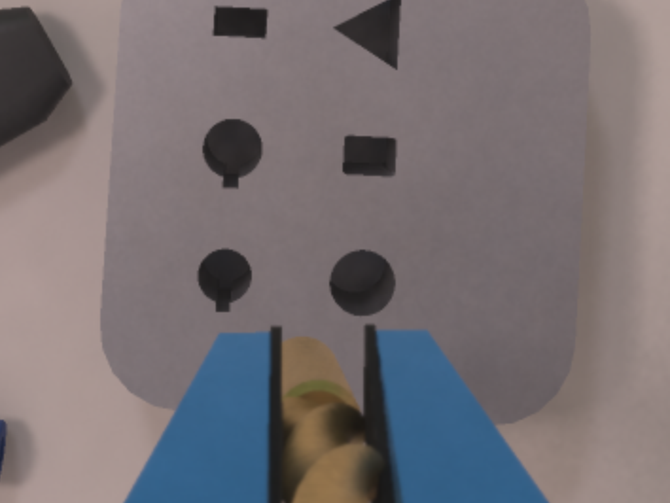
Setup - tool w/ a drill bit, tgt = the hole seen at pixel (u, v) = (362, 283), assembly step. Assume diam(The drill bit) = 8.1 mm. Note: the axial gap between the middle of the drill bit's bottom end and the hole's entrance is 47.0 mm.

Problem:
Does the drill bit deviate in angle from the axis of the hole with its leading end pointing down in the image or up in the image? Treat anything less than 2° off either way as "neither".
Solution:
down
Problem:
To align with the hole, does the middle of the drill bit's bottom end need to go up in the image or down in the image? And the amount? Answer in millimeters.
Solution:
up, 2.6 mm
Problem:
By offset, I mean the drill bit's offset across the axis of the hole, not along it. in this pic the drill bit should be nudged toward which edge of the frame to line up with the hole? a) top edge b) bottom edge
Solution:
a
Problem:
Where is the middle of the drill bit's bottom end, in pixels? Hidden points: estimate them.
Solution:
(301, 373)
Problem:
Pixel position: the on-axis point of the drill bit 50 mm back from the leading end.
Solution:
(325, 452)
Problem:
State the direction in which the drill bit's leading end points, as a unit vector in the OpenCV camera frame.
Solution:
[-0.07, 0.13, 0.99]
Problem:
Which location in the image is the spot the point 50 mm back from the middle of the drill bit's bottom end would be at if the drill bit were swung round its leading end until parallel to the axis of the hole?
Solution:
(315, 496)
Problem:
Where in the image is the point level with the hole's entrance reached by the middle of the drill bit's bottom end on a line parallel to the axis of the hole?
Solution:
(294, 303)
